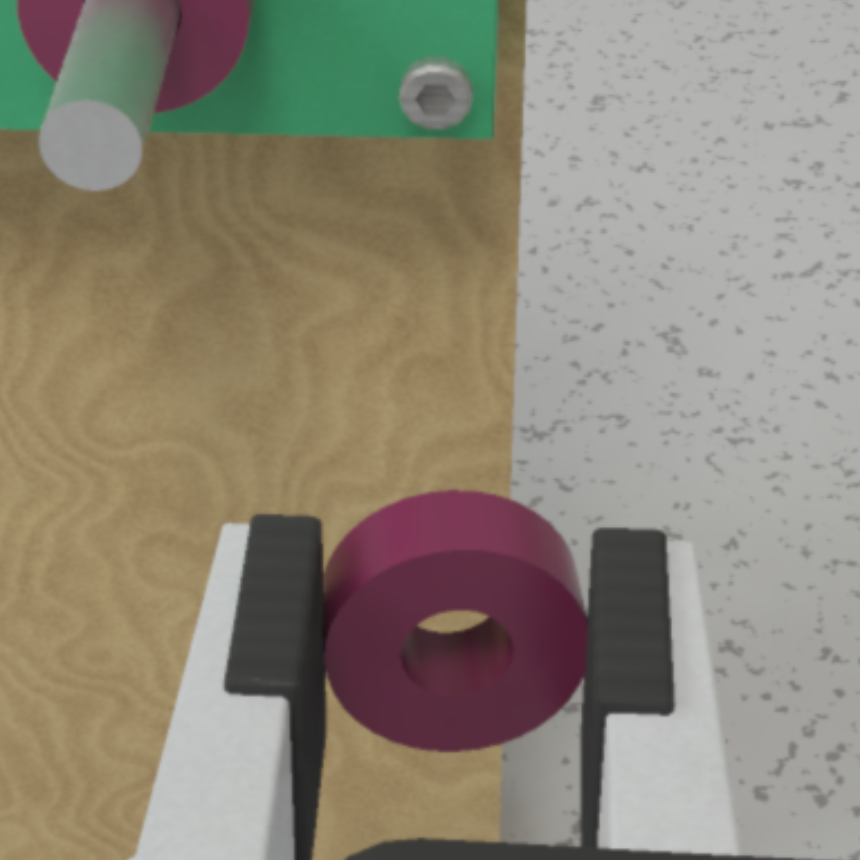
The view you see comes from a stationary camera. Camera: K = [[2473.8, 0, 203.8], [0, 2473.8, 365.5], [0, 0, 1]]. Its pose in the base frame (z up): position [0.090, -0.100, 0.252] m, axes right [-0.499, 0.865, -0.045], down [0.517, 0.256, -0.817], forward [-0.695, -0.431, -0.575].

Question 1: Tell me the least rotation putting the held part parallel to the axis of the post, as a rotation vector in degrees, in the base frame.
[0, 1, -7]
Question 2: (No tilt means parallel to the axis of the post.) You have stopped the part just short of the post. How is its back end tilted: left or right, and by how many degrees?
Right, 7°
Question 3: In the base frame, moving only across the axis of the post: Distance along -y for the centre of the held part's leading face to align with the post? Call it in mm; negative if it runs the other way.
+28
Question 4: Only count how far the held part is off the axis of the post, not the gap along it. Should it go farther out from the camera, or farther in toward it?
Farther in toward the camera, 26 mm.
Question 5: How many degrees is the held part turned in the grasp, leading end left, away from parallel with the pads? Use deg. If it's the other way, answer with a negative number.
+7
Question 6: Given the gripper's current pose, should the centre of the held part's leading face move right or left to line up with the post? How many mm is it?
Left, 36 mm
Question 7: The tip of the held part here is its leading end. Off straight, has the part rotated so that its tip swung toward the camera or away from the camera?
Away from the camera
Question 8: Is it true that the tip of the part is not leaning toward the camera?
Yes
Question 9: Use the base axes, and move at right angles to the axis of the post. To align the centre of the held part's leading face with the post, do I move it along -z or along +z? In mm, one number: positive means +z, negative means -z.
+32
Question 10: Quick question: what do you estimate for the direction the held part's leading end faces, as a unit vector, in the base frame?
[-0.86, -0.51, -0.01]
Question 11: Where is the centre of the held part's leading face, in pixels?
[448, 590]
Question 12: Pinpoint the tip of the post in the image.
[90, 145]
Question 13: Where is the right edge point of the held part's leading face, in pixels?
[574, 601]
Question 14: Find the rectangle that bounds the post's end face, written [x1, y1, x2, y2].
[39, 100, 141, 190]
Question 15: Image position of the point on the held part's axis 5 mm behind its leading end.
[454, 629]
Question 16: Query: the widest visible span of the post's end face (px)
104 px
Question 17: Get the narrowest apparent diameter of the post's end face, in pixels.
88 px
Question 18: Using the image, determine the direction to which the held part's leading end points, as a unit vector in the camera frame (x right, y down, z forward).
[-0.01, -0.56, 0.83]
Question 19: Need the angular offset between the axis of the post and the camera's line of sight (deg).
32°
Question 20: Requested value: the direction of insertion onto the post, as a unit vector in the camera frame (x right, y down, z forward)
[0.12, -0.58, 0.81]
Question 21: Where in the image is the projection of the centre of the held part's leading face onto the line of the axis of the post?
[55, 259]
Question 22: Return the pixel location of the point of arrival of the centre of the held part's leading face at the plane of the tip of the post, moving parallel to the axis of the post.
[456, 462]
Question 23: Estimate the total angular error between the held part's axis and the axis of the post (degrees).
7°
